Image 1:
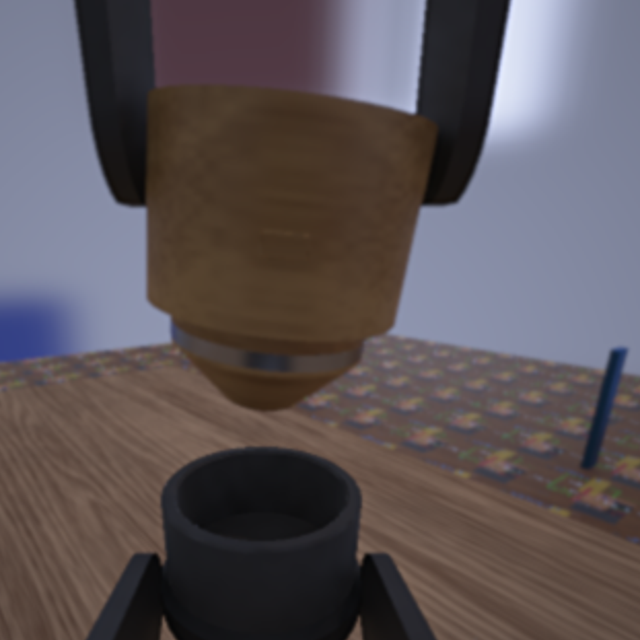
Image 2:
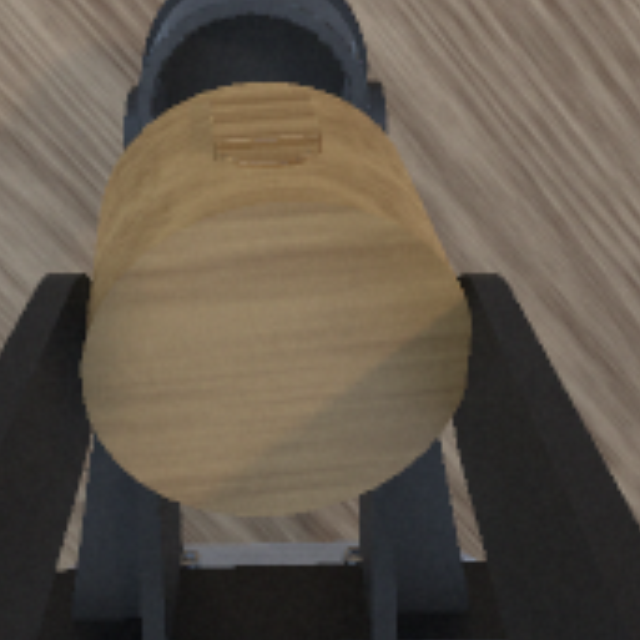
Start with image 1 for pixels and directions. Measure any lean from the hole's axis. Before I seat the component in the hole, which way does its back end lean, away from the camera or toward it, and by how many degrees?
Toward the camera, by 4 degrees.
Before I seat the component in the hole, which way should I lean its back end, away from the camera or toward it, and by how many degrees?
Away from the camera, by 4 degrees.
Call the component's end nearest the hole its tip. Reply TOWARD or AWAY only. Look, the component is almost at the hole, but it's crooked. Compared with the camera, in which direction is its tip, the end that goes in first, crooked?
AWAY
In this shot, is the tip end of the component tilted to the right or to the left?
It's tilted to the left.
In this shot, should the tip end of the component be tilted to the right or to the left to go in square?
It should be tilted to the right.
